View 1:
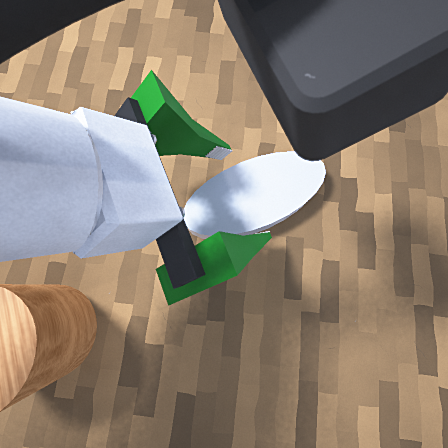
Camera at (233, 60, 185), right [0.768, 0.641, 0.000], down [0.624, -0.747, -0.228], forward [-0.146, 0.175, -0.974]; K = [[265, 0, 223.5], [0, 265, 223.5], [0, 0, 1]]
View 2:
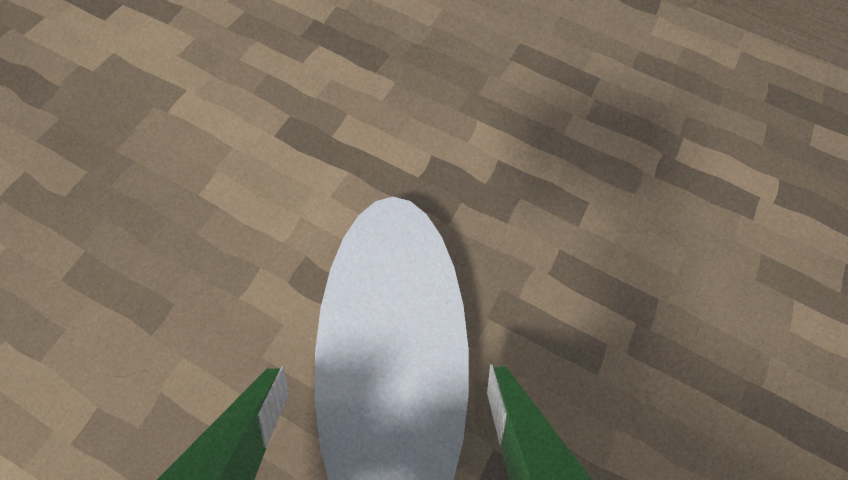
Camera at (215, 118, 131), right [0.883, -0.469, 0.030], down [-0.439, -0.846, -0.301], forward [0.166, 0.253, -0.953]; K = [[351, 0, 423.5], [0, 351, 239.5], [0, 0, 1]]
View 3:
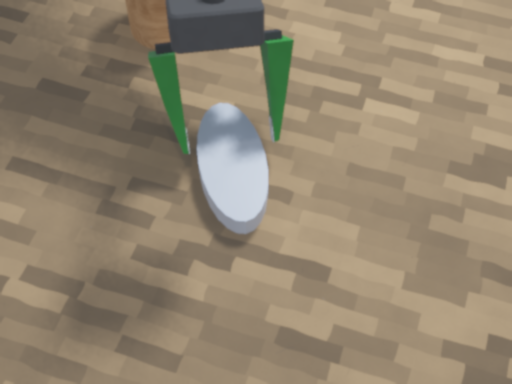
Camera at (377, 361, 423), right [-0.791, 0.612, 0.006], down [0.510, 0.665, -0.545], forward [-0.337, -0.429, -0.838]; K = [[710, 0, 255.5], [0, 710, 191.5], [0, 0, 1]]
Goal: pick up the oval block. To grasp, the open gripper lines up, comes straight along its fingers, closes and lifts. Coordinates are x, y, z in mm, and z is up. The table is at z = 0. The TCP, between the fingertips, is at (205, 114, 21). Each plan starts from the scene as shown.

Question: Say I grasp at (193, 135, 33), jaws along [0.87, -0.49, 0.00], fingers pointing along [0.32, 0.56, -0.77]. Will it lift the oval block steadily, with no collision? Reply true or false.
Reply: false

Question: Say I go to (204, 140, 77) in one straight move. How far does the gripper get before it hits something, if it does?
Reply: All the way

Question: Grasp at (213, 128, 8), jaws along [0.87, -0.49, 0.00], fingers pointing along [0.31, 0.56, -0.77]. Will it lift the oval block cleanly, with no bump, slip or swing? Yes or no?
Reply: Yes

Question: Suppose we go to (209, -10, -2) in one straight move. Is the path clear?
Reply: No.

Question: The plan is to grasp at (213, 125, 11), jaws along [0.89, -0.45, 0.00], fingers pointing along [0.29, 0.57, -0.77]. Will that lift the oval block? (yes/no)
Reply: yes

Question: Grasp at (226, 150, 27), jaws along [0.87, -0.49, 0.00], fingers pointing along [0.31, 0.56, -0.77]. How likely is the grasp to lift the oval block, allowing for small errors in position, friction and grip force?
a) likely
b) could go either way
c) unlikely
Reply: c

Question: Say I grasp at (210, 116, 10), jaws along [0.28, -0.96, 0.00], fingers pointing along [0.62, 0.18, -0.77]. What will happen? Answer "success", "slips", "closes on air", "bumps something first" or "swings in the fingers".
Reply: bumps something first
